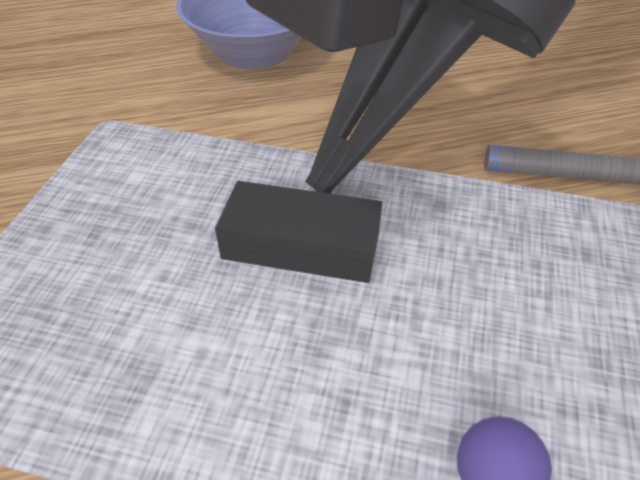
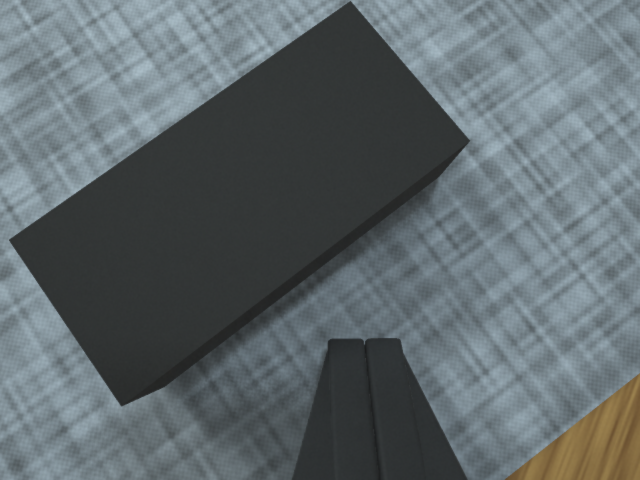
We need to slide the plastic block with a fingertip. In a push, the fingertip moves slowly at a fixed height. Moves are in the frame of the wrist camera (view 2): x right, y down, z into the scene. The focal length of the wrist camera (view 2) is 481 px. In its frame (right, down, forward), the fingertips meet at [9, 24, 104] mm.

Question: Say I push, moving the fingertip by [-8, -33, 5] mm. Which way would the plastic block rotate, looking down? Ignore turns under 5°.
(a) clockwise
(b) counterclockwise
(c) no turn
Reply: b
